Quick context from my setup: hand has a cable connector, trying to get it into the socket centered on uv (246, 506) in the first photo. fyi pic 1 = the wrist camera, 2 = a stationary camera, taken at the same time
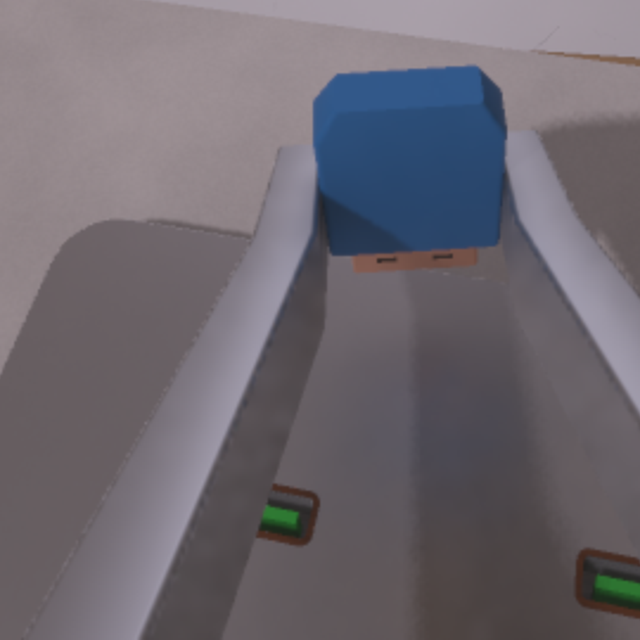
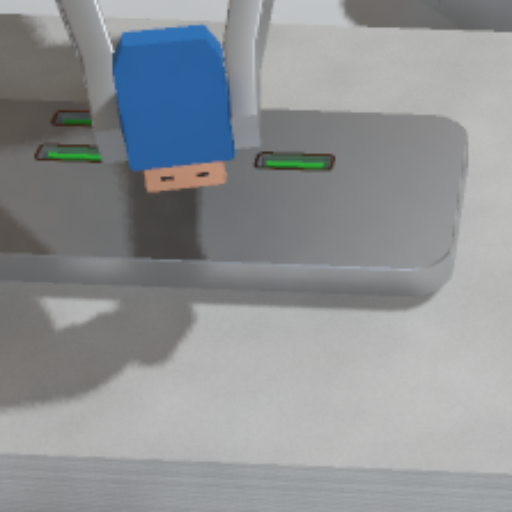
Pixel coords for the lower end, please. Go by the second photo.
(186, 182)
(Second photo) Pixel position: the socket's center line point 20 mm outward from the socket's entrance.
(288, 100)
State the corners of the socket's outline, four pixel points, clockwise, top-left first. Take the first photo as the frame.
(190, 473), (314, 499), (305, 539), (178, 513)
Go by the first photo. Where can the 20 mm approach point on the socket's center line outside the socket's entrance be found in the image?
(226, 458)
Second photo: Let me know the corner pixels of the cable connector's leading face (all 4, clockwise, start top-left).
(146, 180), (225, 171), (226, 184), (147, 193)
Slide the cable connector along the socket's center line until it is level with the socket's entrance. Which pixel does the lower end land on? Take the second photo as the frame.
(195, 241)
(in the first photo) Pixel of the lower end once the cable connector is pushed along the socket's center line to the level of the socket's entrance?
(416, 310)
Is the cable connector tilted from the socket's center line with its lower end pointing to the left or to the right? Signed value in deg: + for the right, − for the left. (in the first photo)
0
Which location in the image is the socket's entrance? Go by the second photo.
(294, 161)
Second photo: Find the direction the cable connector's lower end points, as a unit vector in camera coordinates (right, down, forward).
[-0.02, 0.79, 0.61]
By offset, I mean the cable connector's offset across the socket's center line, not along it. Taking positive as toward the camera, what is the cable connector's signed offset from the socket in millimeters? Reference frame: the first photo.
-23 mm
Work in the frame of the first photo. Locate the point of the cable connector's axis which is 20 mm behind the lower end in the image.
(411, 185)
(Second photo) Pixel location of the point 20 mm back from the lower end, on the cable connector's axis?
(176, 116)
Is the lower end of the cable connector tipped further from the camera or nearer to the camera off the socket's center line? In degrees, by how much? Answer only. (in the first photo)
0°
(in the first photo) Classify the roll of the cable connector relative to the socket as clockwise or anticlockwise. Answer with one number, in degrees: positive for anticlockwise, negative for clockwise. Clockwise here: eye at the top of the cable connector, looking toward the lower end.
14
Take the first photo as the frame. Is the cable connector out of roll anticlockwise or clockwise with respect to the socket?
Anticlockwise
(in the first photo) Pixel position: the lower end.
(414, 254)
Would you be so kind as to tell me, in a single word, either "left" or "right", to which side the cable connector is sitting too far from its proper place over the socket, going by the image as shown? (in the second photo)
left
